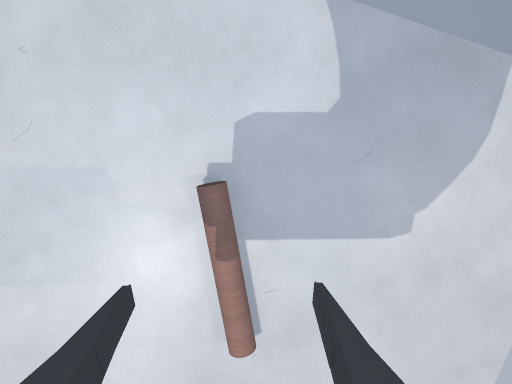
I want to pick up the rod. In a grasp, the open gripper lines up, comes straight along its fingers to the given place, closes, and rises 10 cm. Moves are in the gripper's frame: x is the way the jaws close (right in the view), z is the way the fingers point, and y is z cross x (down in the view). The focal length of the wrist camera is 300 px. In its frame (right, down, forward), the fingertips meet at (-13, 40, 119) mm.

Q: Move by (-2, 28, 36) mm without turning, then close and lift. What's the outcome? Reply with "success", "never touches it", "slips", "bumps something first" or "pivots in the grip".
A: never touches it
